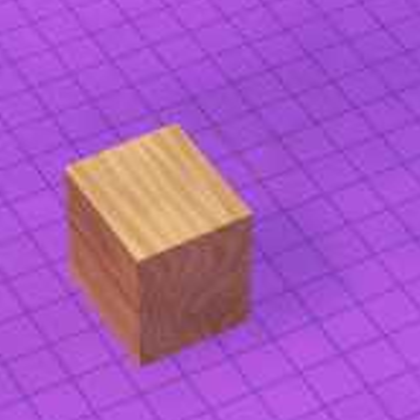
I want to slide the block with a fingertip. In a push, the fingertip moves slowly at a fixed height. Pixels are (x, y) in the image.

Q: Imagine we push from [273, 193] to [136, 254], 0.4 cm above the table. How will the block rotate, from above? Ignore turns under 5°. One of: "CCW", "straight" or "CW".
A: CCW
